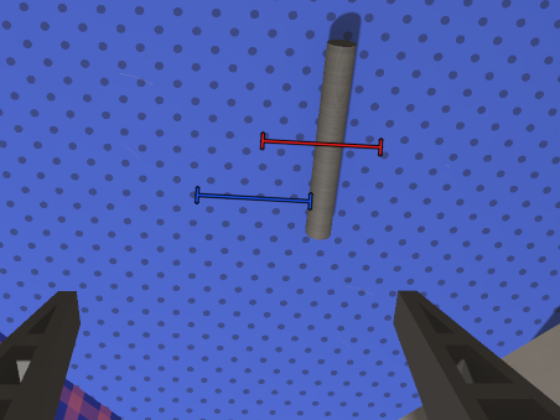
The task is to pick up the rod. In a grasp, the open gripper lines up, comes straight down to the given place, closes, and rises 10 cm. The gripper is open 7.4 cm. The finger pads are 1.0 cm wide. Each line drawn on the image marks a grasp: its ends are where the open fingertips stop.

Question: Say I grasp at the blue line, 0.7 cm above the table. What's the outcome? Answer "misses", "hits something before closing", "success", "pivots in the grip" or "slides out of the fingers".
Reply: hits something before closing
